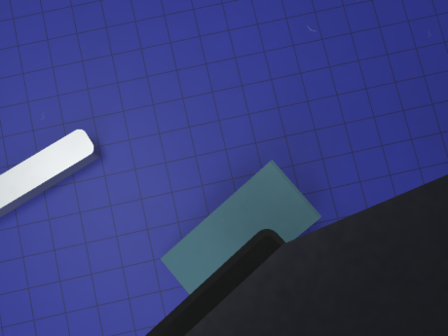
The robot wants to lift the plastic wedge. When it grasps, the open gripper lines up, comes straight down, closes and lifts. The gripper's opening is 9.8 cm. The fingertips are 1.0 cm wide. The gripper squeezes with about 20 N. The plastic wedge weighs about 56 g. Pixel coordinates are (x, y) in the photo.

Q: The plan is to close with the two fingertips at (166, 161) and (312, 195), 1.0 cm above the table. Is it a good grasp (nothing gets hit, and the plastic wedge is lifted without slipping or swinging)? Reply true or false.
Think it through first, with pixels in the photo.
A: Way in: clear.
The fingers overlap it by 1.6 cm from their tips.
They meet a corner or a slope.
That's too steep for friction to hold.
Answer: false
